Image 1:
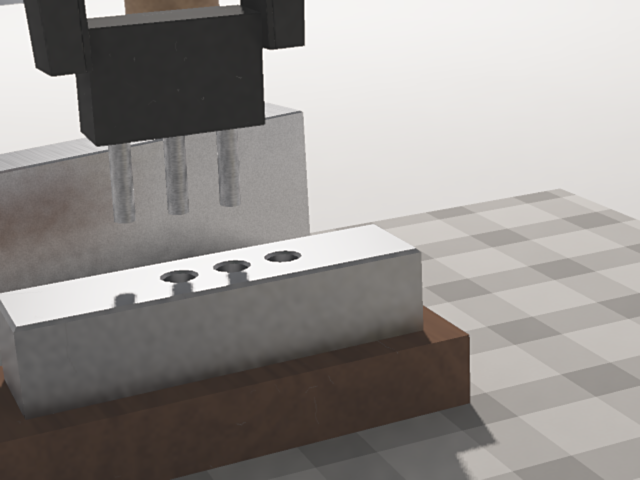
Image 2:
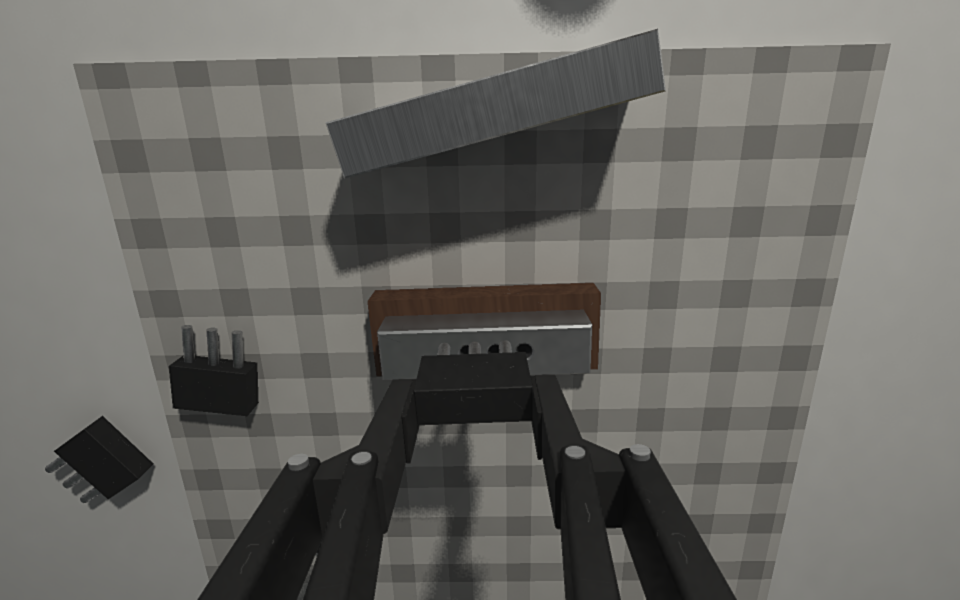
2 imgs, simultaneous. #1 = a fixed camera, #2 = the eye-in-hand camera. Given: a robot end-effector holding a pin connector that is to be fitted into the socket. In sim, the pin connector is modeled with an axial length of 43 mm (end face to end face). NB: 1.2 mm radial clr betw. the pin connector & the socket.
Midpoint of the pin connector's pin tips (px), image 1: (178, 211)
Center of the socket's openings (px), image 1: (231, 266)
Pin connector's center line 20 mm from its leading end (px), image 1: (173, 122)
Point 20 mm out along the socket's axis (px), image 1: (225, 177)
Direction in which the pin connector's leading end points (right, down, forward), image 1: [0.02, 0.94, 0.34]
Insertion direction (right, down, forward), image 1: [0.05, 0.95, 0.31]
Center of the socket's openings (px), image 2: (496, 352)
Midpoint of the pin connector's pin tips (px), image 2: (474, 346)
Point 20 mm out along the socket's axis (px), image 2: (497, 374)
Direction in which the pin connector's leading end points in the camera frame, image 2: [-0.01, -0.37, 0.93]
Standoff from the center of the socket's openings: 12 mm
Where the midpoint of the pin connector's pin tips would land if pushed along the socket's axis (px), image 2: (475, 335)
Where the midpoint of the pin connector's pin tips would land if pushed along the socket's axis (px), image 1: (183, 262)
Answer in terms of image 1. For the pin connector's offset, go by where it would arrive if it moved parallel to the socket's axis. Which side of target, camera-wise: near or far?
Far.
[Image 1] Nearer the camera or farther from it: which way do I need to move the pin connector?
Nearer the camera.
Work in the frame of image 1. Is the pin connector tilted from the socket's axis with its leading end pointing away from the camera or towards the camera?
Away
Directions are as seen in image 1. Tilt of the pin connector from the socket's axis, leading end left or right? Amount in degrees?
1° left
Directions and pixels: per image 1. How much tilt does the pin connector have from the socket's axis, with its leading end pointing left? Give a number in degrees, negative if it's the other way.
1
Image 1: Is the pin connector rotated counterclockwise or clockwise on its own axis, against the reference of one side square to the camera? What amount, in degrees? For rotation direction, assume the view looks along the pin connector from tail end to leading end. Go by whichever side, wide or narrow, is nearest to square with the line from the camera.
17° counterclockwise
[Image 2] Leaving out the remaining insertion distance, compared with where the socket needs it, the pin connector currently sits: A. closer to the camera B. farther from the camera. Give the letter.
A
